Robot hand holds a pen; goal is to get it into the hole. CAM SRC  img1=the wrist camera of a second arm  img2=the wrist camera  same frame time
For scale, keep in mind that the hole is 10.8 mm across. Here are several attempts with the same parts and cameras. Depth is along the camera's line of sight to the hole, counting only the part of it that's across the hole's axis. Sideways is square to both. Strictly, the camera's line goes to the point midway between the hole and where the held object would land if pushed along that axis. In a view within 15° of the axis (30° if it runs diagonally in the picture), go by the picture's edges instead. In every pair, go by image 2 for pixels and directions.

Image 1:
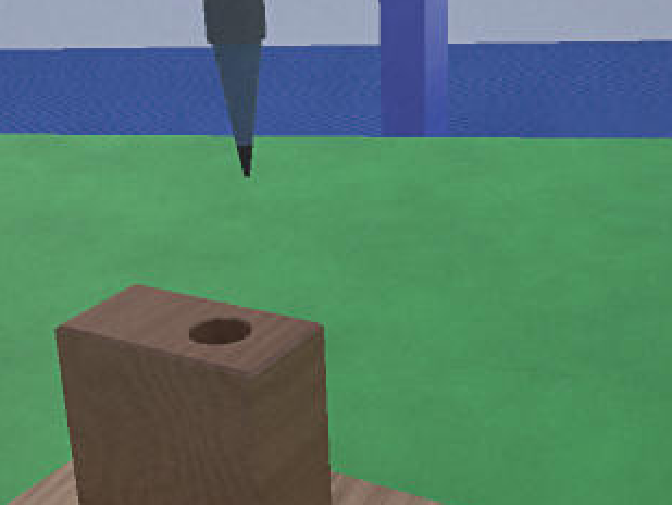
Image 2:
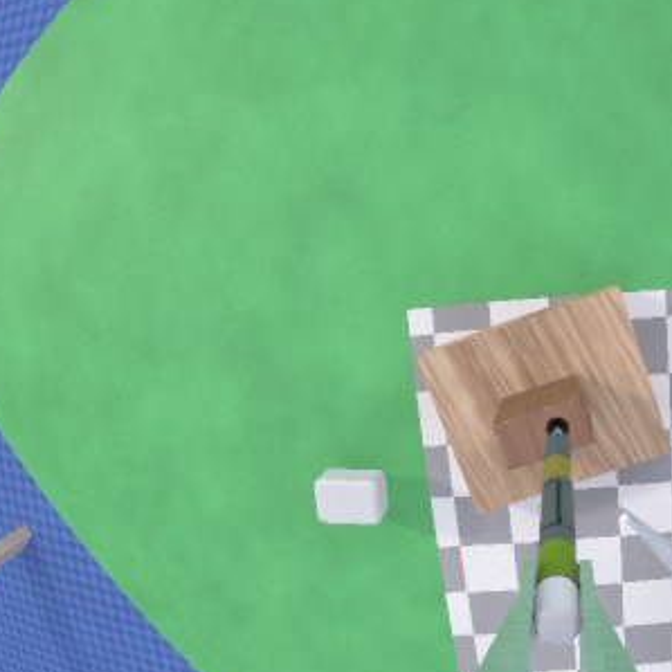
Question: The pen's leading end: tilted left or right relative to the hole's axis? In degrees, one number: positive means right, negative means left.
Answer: 0
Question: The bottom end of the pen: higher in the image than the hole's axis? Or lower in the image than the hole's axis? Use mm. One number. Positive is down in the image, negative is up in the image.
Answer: -8.0
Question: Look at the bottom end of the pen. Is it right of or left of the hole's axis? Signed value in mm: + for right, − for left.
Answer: 0.0
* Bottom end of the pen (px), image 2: (557, 427)
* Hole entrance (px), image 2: (557, 429)
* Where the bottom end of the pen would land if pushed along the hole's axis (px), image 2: (557, 412)
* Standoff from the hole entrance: 26.0 mm

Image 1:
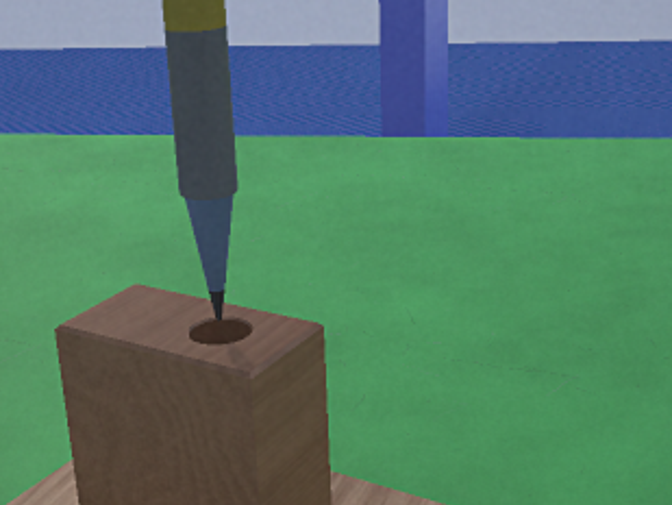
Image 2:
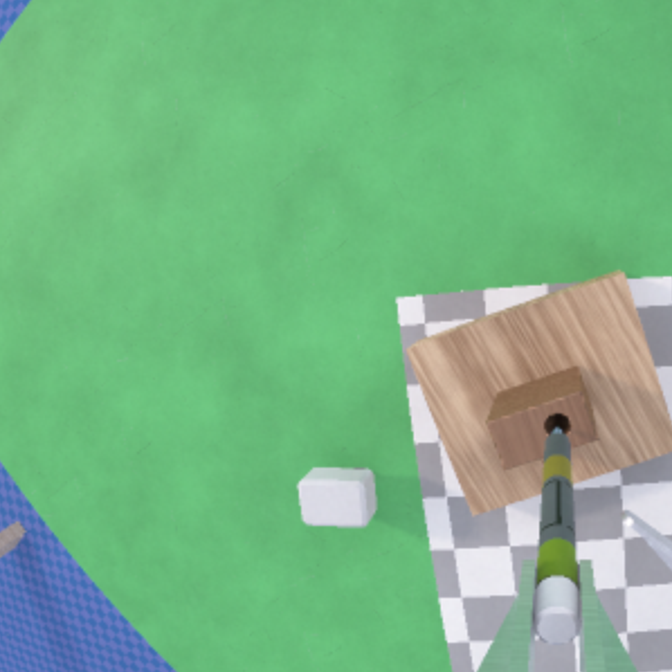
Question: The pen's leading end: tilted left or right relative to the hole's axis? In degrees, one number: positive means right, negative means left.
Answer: 0
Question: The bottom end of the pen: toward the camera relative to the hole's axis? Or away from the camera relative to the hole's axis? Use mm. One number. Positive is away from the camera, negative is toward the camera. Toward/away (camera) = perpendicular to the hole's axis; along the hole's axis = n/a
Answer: 0.0
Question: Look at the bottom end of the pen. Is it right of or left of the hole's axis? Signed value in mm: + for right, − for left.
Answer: 0.0
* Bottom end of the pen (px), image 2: (557, 427)
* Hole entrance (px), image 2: (557, 426)
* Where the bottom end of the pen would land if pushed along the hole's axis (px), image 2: (557, 426)
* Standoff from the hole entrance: 2.1 mm

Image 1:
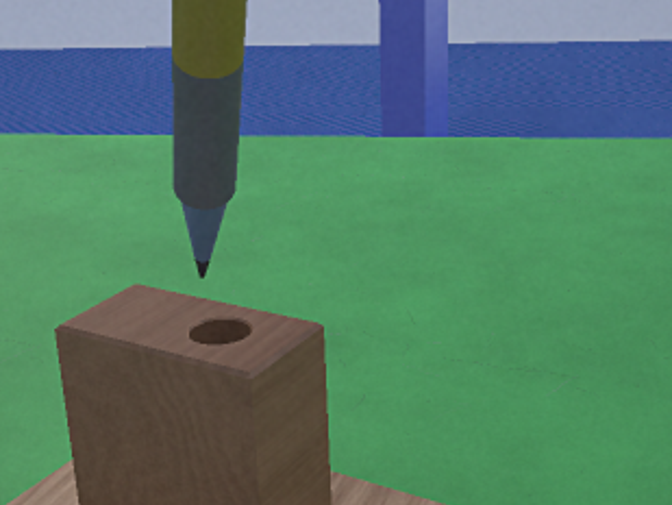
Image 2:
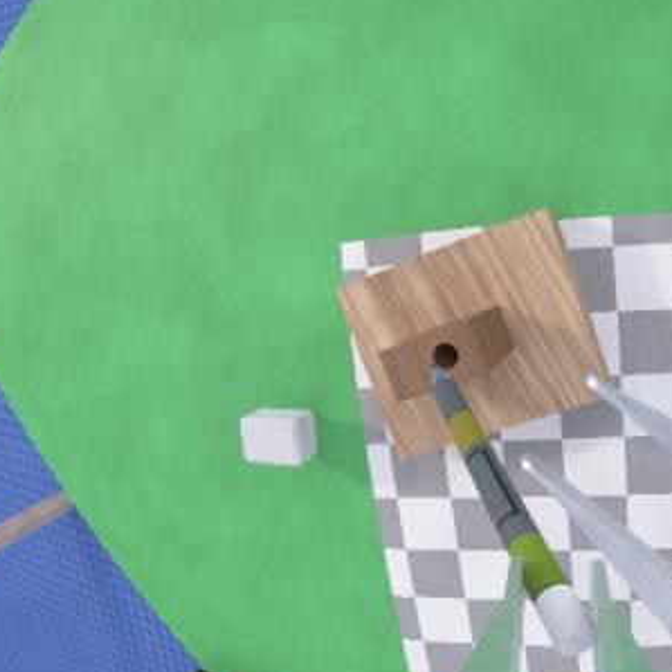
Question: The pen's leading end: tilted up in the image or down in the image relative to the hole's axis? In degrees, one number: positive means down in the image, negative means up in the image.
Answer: -26
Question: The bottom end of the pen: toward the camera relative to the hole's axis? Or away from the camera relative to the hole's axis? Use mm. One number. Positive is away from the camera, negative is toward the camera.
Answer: 2.6
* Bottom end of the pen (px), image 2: (432, 364)
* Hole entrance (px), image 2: (445, 356)
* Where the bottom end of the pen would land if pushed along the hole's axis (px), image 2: (440, 359)
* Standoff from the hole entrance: 9.9 mm

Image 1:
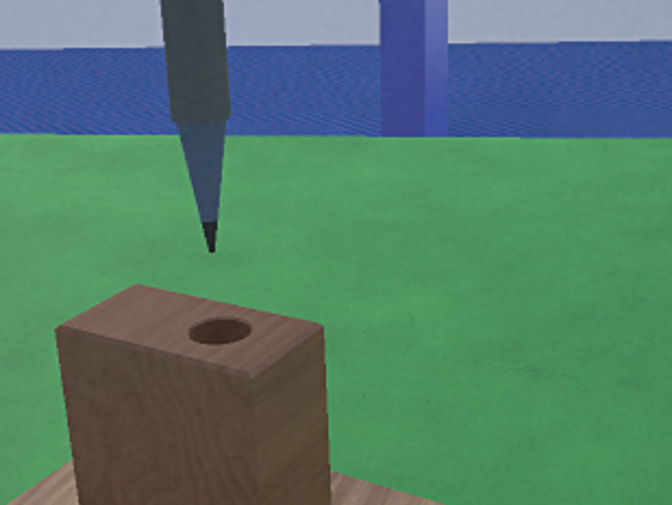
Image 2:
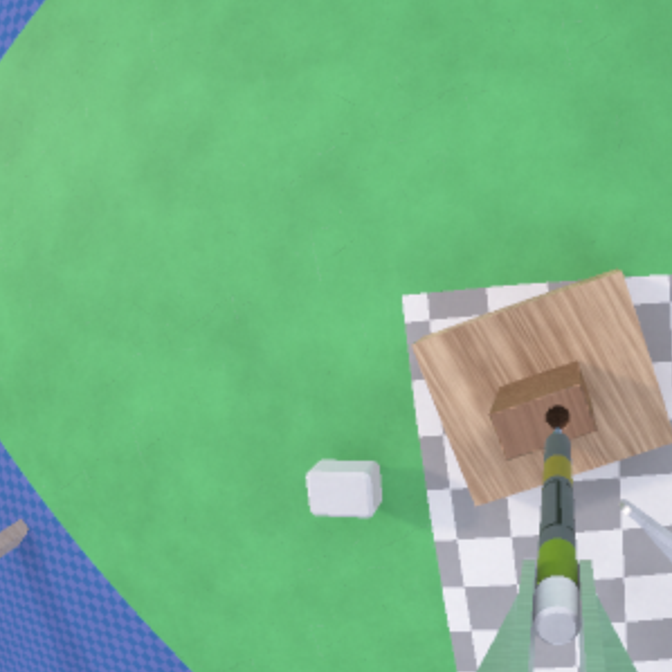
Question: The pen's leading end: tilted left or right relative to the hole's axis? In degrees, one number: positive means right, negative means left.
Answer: 0
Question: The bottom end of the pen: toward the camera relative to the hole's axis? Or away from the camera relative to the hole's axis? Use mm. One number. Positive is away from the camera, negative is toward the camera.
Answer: 0.3
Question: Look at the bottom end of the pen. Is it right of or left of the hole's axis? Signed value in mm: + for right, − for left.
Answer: 0.0
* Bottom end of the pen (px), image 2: (557, 427)
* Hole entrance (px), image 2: (557, 417)
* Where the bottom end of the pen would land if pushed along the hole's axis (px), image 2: (557, 418)
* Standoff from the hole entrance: 14.7 mm
